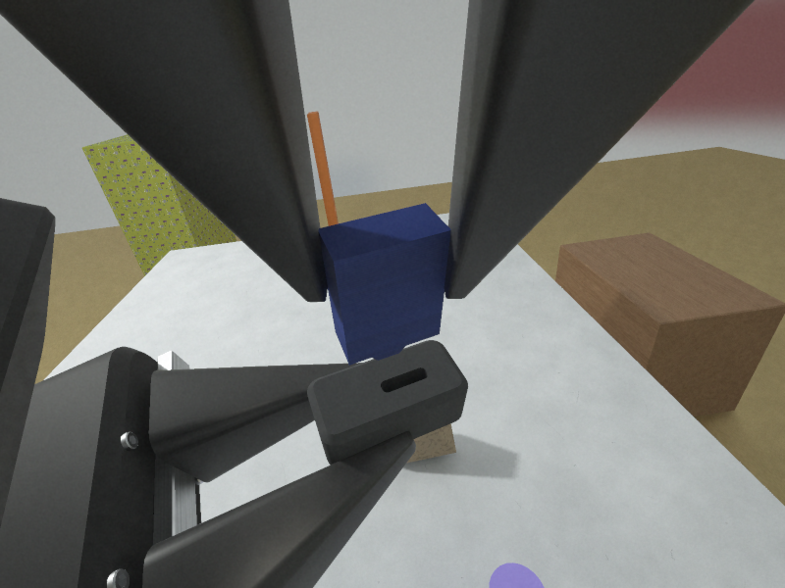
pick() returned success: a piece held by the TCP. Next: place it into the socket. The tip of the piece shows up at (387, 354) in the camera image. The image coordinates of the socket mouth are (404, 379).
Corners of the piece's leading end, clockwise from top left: (374, 355), (398, 347), (401, 352), (376, 361)
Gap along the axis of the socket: 12 mm
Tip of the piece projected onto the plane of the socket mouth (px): (388, 381)
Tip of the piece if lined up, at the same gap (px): (404, 352)
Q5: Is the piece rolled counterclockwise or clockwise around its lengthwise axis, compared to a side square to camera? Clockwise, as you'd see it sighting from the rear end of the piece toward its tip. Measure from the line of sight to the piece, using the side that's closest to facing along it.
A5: Counterclockwise
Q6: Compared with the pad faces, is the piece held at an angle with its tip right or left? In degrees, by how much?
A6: Right, 0.4°
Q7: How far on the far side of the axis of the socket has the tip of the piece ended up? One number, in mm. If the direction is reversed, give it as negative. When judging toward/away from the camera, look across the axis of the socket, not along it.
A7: 0
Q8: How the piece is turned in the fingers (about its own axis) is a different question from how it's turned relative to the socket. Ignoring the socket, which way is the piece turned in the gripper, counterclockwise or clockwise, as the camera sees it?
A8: It's turned counterclockwise in the gripper.
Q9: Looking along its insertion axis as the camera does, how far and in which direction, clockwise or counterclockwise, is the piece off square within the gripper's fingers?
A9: It's 21.5° counterclockwise off square in the fingers.
